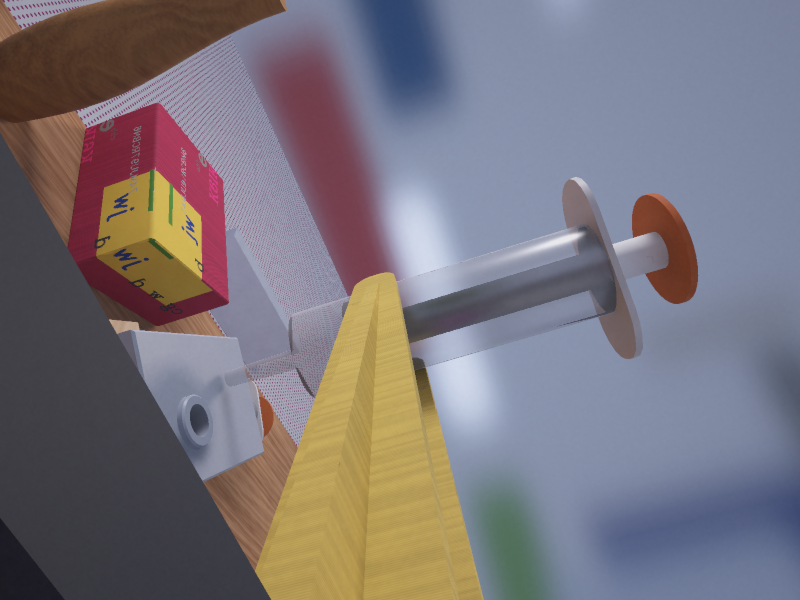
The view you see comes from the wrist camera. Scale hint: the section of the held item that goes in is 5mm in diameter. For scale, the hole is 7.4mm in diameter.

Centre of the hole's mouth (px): (199, 420)
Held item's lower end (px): (228, 379)
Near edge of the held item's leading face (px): (224, 379)
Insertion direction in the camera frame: [-0.95, 0.29, 0.10]
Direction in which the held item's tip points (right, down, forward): [-0.95, 0.29, 0.10]
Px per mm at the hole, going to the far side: 2.5
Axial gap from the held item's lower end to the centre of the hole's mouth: 0.2 mm
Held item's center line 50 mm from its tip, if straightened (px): (413, 323)
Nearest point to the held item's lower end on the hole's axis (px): (200, 420)
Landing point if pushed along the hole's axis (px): (227, 379)
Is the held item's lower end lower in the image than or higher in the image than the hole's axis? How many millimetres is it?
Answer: Higher, 7.4 mm
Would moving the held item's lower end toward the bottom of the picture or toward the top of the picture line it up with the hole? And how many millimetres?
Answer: Down, 7.4 mm
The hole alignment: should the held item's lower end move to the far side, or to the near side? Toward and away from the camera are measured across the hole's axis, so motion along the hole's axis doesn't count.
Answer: Near side
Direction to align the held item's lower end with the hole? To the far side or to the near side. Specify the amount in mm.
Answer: Near side, 17.8 mm
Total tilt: 0 degrees
